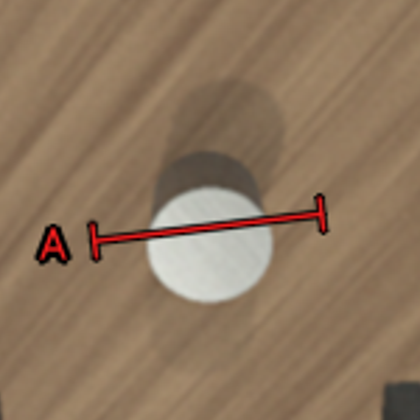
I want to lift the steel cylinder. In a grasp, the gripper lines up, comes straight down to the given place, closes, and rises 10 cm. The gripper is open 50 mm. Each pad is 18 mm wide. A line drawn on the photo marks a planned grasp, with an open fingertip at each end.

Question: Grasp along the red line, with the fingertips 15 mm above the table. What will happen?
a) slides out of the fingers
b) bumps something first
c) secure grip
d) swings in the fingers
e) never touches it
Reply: c
